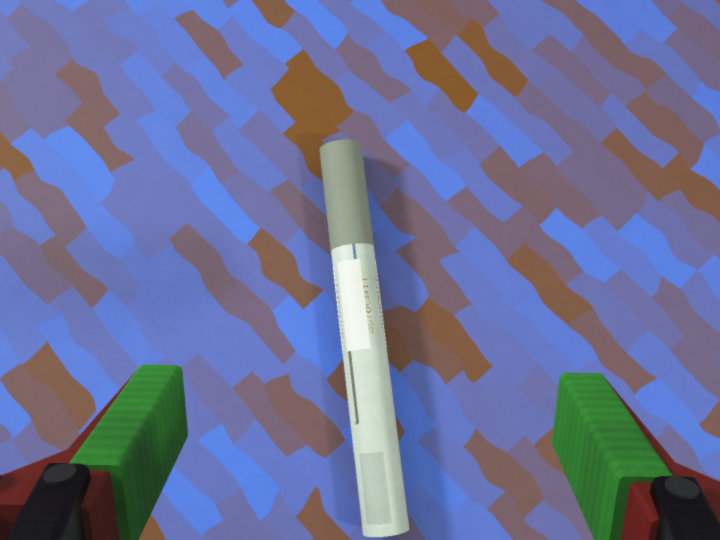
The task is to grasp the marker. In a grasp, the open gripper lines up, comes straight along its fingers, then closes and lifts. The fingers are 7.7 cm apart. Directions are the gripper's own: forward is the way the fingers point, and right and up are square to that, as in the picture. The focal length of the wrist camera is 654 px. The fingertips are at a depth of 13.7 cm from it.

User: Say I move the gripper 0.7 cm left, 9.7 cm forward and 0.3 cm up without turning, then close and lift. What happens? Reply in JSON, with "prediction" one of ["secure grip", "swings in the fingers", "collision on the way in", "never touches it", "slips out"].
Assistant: {"prediction": "never touches it"}

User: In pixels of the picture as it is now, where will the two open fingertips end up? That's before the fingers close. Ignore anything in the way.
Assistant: [242, 249] and [463, 252]

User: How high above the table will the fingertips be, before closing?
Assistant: 2.4 cm
